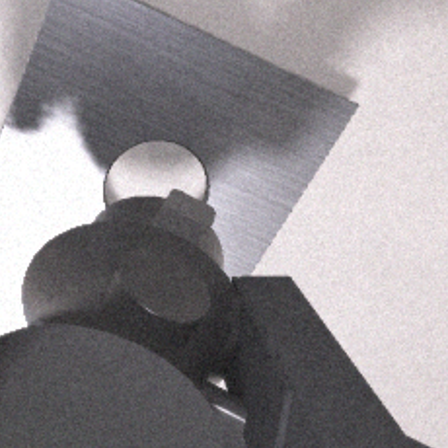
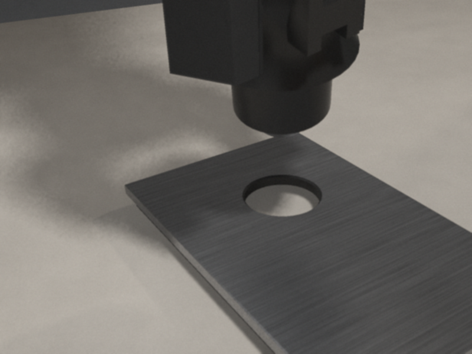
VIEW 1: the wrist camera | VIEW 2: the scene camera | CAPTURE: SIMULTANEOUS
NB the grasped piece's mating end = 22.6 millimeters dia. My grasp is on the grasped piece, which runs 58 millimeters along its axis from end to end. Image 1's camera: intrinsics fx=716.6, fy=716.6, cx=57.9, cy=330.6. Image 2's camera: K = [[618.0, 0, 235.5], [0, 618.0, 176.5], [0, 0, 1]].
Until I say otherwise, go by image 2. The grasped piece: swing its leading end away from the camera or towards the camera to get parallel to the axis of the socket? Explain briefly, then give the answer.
If it were straight, the grasped piece would be seen about 65° from end-on
It's seen about 49° from end-on
Its back end leans 65 - 49 = 16° towards the camera, so its leading end points away from the camera
=> towards
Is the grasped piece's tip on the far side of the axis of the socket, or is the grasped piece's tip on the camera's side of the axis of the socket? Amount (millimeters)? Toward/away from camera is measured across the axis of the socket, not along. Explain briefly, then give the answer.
Image 2: leading end at (281, 121), socket at (282, 194)
Image 1: leading end at (160, 238), socket at (155, 191)
Let g be the gap along the axis, d the offset away from image 2's camera, and s the offset to the right in image 2
s ≈ -0.1 mm
In image 2 it looks 22.8 mm out along the axis: 0.85 g + 0.52 d = 22.8
In image 1 it looks -0.4 mm across the axis (right is positive): 0.94 d + 0.35 s = -0.4
Solving: g = 27.1 mm, d = -0.4 mm
=> camera's side, 0.4 mm
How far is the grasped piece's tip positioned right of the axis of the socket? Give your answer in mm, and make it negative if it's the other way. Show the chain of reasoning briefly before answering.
Leading end at (281, 121), socket at (282, 194)
Gap along the axis ≈ 26.9 mm
Pushed straight in, it lands at (281, 194)
Its miss has a component of 0.2 px left
Scale that way ≈ 3.0 px/mm
Offset = 0.2 / 3.0 = 0.1 mm
=> -0.1
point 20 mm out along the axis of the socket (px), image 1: (160, 224)
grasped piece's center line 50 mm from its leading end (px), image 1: (99, 397)
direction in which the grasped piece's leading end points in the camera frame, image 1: [0.31, -0.63, 0.72]
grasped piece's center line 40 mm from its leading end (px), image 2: (280, 7)
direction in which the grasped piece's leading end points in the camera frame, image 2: [0.06, 0.69, 0.72]
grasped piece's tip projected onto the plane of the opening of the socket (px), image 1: (154, 192)
